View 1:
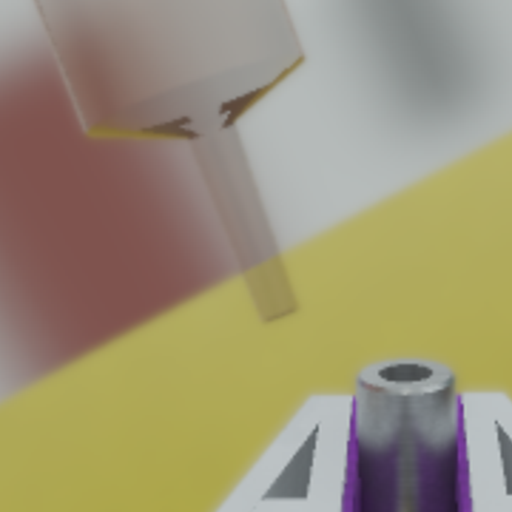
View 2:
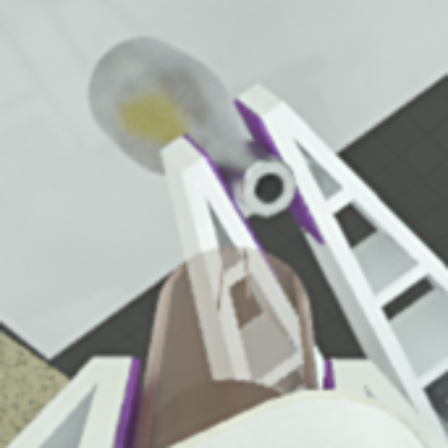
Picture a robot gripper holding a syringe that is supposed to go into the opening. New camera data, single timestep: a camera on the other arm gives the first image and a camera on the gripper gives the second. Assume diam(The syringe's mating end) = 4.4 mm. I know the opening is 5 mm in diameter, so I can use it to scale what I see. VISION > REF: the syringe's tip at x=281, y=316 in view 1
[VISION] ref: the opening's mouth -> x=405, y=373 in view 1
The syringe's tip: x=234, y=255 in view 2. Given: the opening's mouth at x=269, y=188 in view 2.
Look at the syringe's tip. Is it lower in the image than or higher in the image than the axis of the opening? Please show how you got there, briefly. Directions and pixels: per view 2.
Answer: Tip at x=234, y=255, opening at x=269, y=188
Gap along the axis ≈ 6.3 mm
Pushed straight in, it lands at x=220, y=241
Its miss has a component of 47.4 px toward the bottom of the picture
Scale that way ≈ 6.24 px/mm
Offset = 47.4 / 6.24 = 7.6 mm
Answer: lower
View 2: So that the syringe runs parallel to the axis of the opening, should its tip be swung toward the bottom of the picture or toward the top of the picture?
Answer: down
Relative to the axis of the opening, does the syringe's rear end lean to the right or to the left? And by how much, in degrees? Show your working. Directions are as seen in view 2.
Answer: Tip at x=234, y=255
30 mm back along its center line: x=232, y=353
If it were straight, that would be at x=321, y=339
The difference has a component of 83.3 px to the left
At about 7.73 px/mm, that's 83.3 / 7.73 = 10.8 mm
Its rear end leans asin(10.8 / 30) = 21° that way, so its tip points to the right
Answer: left, 21 degrees
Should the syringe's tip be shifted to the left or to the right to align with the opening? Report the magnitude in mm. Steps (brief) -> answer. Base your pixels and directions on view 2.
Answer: Tip at x=234, y=255, opening at x=269, y=188
Gap along the axis ≈ 6.3 mm
Pushed straight in, it lands at x=220, y=241
Its miss has a component of 49.0 px to the left
Scale that way ≈ 6.19 px/mm
Offset = 49.0 / 6.19 = 7.9 mm
Answer: right, 7.9 mm
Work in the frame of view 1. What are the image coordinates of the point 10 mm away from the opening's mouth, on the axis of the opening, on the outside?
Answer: x=403, y=265
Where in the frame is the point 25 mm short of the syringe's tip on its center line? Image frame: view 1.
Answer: x=176, y=40
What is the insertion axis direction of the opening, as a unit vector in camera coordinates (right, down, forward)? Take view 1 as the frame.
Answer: [0.02, 0.97, 0.26]
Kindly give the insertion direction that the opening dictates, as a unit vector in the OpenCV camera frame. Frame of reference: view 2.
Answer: [-0.34, -0.36, 0.87]
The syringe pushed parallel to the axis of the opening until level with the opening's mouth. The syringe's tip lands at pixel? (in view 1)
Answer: x=284, y=385
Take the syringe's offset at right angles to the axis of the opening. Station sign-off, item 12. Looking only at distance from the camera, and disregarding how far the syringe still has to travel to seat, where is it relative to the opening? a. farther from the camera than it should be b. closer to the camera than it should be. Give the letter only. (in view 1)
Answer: b
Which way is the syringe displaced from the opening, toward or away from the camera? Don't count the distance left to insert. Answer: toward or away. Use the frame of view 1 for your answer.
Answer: toward
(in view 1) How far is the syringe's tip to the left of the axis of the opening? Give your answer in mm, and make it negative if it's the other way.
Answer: 10.8
